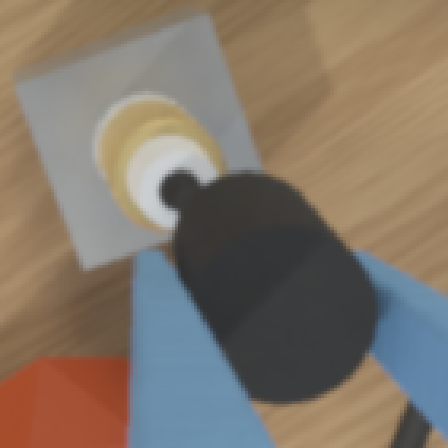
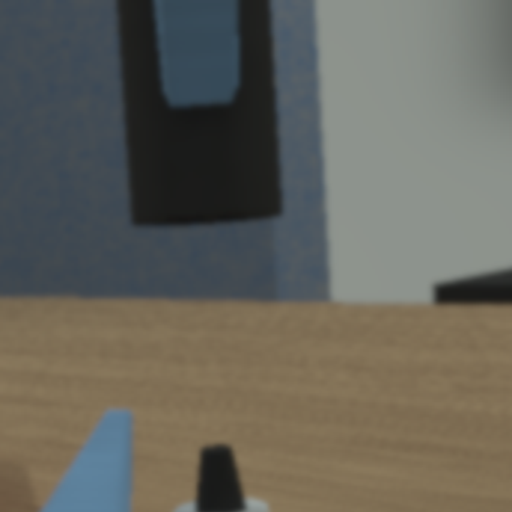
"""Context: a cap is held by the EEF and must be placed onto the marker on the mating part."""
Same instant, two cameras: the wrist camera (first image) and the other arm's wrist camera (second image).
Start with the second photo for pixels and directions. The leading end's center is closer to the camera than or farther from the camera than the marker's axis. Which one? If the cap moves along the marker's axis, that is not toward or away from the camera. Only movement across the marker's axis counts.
Closer

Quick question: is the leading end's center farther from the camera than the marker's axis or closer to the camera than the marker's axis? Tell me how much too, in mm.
Closer, 3 mm

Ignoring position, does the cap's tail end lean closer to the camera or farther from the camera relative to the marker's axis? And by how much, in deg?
Farther, 5°

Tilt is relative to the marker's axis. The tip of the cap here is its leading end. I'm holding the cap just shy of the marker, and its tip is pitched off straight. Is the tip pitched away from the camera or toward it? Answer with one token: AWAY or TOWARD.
TOWARD

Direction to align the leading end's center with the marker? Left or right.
Left

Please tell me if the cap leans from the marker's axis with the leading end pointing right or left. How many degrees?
0°
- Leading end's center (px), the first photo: (245, 242)
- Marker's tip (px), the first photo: (187, 200)
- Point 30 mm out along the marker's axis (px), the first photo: (227, 252)
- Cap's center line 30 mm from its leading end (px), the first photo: (278, 306)
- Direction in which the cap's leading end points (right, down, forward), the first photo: [0.09, -0.18, 0.98]
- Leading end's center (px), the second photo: (207, 220)
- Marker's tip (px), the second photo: (216, 447)
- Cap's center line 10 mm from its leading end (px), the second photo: (201, 128)
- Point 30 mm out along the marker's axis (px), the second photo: (197, 184)
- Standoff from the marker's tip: 26 mm
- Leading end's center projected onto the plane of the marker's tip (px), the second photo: (223, 452)
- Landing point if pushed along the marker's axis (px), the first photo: (209, 199)

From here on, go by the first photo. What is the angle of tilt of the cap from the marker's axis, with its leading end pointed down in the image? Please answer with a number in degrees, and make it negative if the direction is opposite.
1
